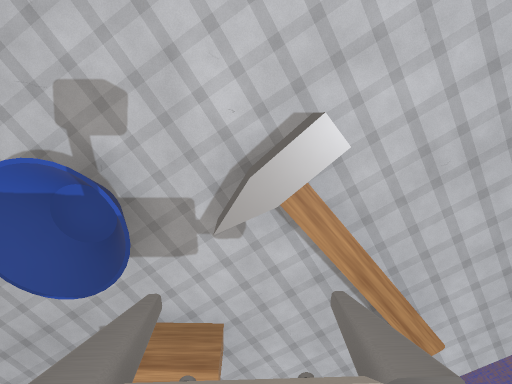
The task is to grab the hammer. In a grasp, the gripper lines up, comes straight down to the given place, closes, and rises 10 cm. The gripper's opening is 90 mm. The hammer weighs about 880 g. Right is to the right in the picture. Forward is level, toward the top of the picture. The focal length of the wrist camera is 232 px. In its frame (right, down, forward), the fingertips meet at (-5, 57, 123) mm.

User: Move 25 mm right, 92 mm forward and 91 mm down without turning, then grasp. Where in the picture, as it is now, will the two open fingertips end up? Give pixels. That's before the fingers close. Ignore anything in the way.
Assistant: (220, 115) and (335, 116)

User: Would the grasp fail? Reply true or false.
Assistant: true

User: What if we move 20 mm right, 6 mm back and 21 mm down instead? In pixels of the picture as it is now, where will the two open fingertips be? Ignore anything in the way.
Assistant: (207, 281) and (349, 280)

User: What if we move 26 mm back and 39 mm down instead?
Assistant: (185, 288) and (308, 286)
